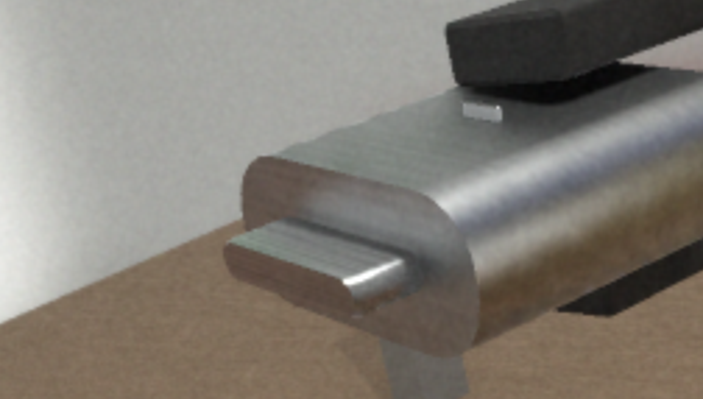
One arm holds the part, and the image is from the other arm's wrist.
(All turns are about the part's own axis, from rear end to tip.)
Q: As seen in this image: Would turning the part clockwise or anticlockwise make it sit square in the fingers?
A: anticlockwise
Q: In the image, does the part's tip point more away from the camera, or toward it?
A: toward
